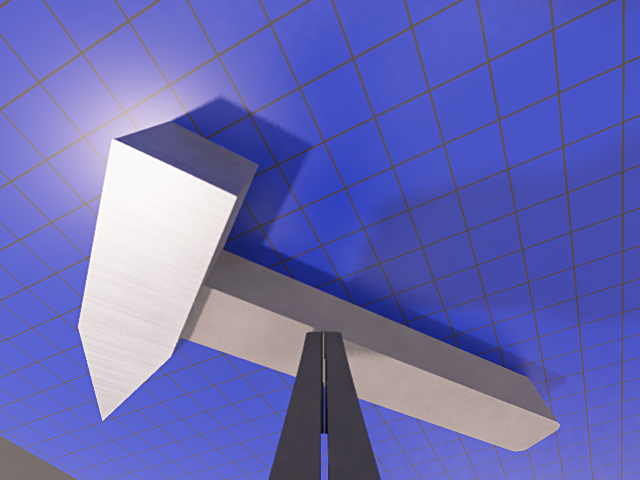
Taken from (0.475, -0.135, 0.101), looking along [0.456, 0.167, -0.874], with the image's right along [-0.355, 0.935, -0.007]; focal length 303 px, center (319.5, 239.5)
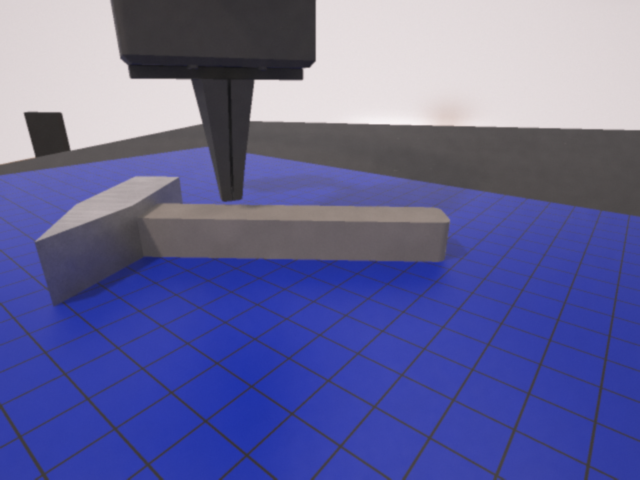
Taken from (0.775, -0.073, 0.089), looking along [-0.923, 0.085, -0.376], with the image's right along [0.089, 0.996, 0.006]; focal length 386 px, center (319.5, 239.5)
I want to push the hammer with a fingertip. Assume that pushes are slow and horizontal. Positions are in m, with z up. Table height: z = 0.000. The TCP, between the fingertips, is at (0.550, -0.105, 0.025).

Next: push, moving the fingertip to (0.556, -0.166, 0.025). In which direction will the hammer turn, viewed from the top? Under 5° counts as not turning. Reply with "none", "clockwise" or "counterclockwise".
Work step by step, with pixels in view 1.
The push goes from (323, 335) to (143, 297).
In view 1, it goes mostly left.
The center of mass is at (184, 283). Projected to the push's height, it's at (171, 302).
The push's line passes through the center of mass.
Pushing left, through the center of mass, slides it with almost no turn.
Answer: none

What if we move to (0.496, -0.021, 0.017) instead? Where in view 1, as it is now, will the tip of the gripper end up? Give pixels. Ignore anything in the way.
(615, 274)

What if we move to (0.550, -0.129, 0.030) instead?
(255, 327)

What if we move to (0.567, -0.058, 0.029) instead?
(421, 403)

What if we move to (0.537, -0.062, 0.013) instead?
(439, 319)
